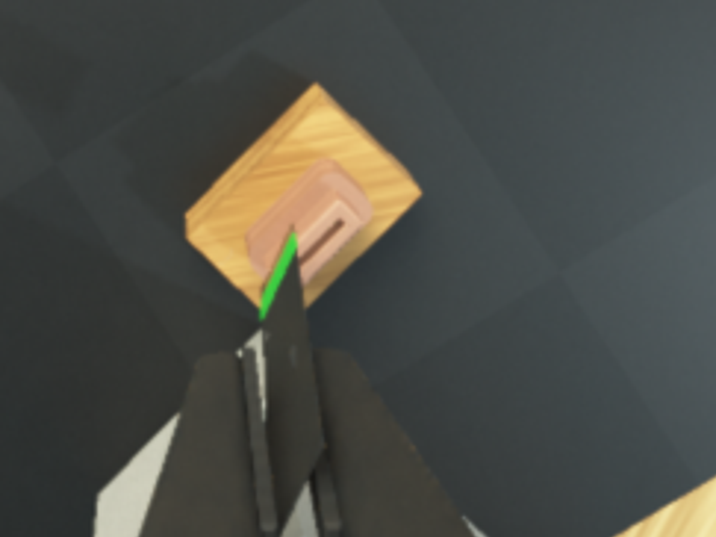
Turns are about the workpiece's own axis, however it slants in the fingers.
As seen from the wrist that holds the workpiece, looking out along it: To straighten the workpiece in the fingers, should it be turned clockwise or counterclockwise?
Counterclockwise

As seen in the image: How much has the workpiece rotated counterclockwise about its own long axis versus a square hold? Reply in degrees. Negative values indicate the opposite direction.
-29

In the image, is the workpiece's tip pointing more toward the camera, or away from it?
Away

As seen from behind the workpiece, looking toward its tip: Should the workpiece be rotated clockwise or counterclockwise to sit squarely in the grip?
Counterclockwise
